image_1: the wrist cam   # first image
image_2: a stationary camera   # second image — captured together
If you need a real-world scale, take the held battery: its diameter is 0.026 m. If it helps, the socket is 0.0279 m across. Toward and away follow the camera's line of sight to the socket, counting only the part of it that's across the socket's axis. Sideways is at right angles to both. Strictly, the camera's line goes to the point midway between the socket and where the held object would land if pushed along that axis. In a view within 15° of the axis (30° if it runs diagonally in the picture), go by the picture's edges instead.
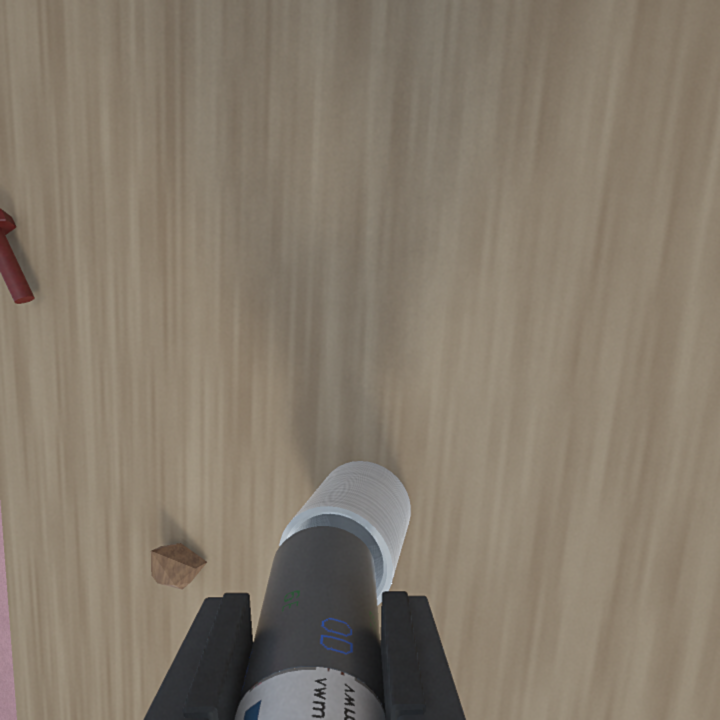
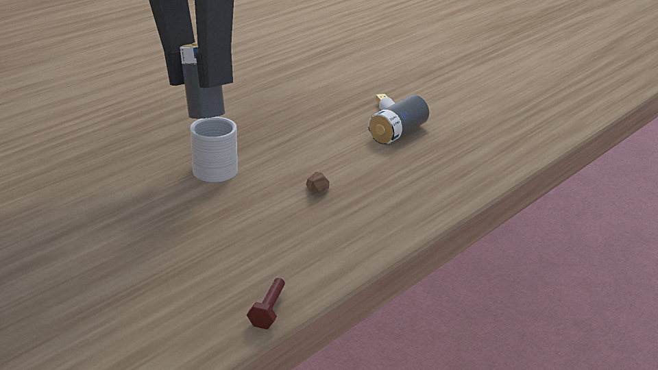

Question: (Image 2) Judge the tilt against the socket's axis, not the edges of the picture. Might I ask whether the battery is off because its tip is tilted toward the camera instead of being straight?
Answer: Yes
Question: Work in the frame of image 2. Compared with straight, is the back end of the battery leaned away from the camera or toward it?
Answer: Away from the camera
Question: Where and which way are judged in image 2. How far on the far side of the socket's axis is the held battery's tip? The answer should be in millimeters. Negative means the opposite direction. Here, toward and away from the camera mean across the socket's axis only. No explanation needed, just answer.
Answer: -2.8
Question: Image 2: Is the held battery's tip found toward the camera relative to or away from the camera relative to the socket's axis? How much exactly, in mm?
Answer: toward, 2.8 mm
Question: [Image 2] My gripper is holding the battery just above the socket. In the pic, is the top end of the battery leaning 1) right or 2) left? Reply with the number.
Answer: 2
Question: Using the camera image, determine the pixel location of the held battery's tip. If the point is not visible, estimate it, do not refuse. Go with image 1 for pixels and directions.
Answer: (323, 569)
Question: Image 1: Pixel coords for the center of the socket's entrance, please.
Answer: (334, 562)
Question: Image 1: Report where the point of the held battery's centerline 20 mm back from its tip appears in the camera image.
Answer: (318, 635)
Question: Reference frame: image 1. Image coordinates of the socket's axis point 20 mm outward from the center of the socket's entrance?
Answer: (309, 609)
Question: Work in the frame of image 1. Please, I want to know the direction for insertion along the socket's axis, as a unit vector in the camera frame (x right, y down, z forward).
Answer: [0.24, -0.15, 0.96]
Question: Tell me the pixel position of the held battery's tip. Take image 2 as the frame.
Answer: (207, 115)
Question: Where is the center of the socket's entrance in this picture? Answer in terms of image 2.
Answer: (213, 127)
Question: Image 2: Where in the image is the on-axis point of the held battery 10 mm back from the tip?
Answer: (205, 101)
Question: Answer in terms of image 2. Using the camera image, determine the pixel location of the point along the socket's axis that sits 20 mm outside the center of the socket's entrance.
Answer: (212, 102)
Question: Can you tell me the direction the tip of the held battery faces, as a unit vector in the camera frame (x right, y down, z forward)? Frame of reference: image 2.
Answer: [0.08, 0.96, 0.27]
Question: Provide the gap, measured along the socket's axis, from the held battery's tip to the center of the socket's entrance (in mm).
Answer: 11.1 mm
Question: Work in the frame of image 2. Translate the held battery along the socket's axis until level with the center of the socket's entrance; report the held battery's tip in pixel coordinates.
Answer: (207, 129)
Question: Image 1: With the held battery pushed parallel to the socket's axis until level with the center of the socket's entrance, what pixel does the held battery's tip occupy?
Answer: (336, 546)
